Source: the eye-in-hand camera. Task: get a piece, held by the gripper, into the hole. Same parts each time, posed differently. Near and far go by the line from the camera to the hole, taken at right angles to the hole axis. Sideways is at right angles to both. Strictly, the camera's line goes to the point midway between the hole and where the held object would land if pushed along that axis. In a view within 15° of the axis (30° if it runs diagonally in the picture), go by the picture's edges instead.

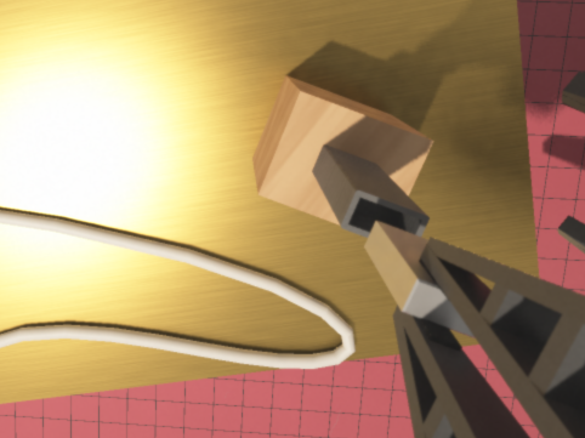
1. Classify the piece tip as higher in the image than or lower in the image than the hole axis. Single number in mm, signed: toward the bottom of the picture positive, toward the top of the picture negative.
0.0
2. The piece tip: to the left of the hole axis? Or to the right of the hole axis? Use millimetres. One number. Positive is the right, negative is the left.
0.0
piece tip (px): (401, 244)
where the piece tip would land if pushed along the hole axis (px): (385, 222)

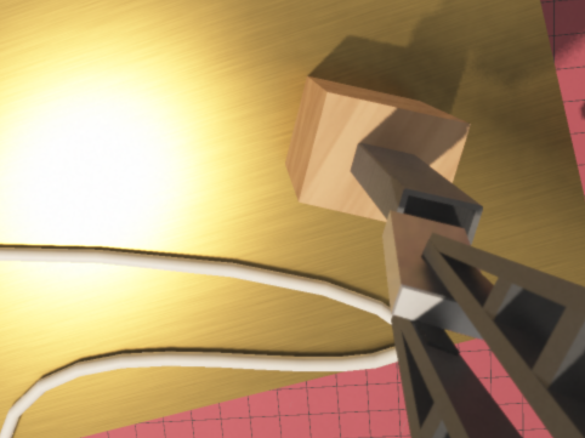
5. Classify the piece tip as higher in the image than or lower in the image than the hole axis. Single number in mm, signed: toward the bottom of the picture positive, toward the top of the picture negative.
-1.2
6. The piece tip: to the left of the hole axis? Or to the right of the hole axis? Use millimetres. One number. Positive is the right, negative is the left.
-8.4
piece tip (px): (422, 231)
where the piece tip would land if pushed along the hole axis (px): (405, 212)

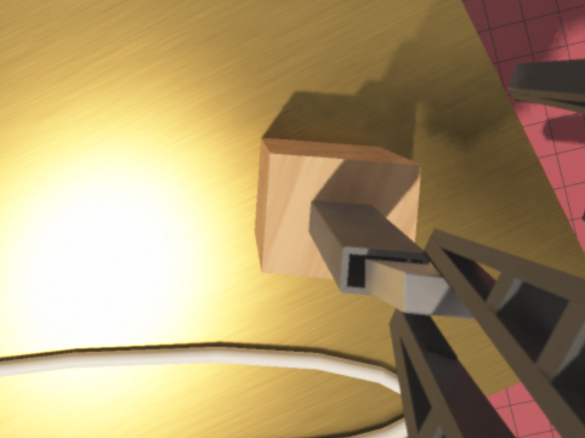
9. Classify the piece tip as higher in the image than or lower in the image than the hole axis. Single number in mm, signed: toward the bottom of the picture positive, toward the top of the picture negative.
0.3
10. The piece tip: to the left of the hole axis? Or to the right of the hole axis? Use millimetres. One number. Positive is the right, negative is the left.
3.2
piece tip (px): (400, 277)
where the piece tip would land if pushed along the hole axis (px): (397, 274)

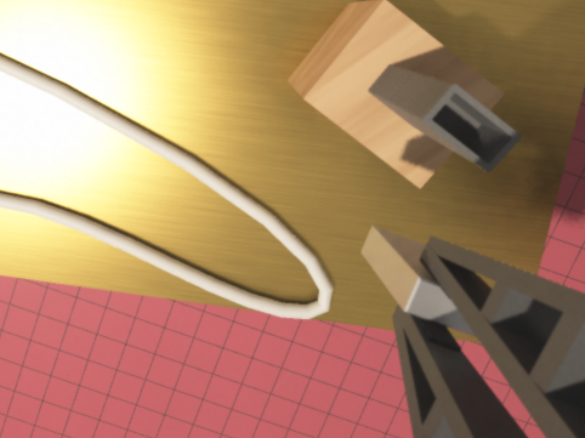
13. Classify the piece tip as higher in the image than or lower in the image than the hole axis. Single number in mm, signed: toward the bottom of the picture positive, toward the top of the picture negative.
29.9
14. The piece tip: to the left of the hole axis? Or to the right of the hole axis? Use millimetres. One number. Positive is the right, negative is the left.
-16.8
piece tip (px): (398, 249)
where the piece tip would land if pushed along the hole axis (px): (394, 244)

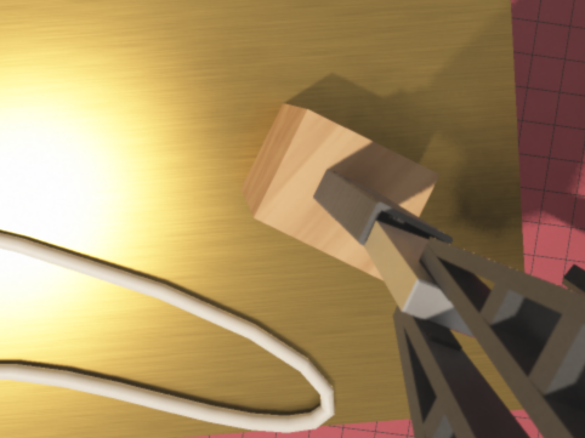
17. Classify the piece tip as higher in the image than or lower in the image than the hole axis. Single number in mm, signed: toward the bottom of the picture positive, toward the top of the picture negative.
0.3
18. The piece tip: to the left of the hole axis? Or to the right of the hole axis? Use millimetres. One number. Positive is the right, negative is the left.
-1.9
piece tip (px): (401, 244)
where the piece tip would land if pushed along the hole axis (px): (398, 241)

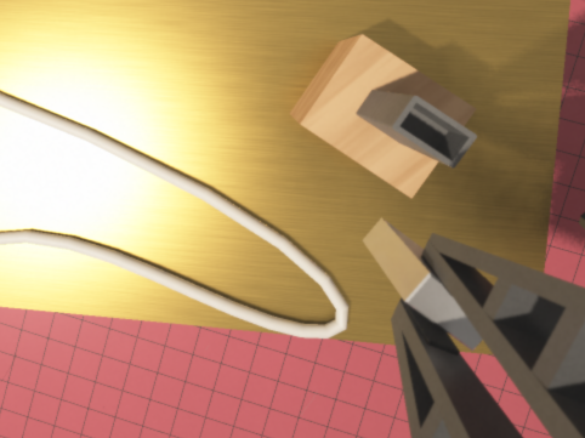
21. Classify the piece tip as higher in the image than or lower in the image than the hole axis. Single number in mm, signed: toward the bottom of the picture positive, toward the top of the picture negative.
26.0
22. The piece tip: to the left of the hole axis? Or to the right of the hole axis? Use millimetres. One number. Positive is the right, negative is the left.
-16.9
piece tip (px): (398, 248)
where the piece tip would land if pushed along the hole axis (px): (373, 219)

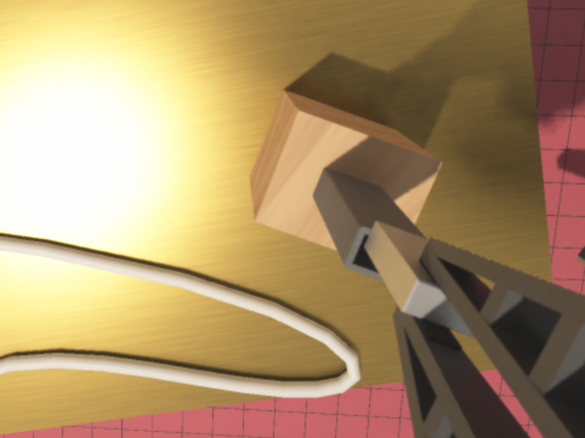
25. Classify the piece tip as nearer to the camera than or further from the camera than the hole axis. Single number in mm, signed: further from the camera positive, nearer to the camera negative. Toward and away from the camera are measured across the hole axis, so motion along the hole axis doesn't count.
-2.4
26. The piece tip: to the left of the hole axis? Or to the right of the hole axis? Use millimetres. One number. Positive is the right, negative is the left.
4.1
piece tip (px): (401, 244)
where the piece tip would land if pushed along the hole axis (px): (401, 244)

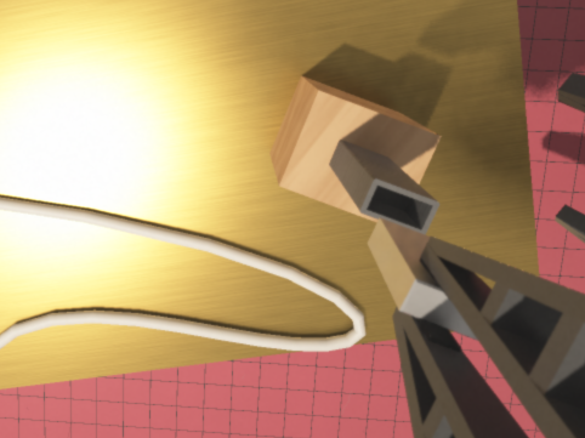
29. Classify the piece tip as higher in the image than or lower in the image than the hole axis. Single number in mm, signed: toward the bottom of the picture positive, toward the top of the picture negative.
-2.8
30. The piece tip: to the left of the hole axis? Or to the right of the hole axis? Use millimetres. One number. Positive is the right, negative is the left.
-8.6
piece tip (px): (405, 242)
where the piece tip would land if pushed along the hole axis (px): (371, 198)
